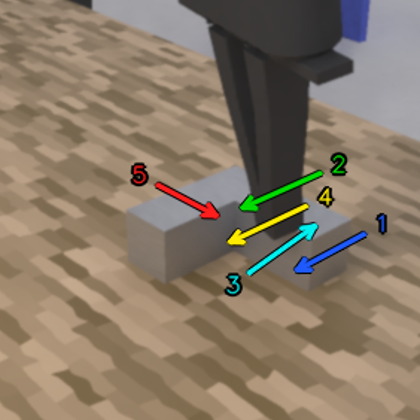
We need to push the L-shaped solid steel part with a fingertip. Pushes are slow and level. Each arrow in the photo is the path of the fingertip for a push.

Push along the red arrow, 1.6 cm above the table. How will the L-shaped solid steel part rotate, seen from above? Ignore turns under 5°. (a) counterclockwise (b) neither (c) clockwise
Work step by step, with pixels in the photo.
The push goes from (157, 185) to (216, 215).
In the photo, it goes mostly right.
The center of mass is at (238, 227).
The push's line passes through the center of mass.
Pushing right, through the center of mass, slides it with almost no turn.
Answer: b
